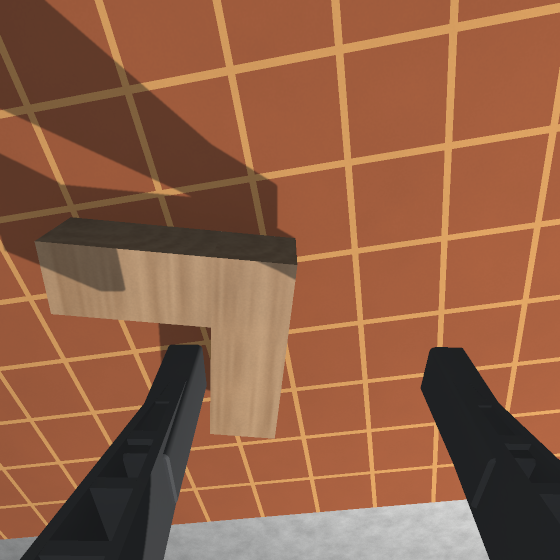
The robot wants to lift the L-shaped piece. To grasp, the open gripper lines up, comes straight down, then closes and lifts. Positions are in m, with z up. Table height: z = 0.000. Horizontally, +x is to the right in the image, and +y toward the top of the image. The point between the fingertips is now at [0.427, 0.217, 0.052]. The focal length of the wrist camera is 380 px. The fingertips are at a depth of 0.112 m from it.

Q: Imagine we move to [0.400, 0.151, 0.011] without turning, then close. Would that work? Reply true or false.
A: true
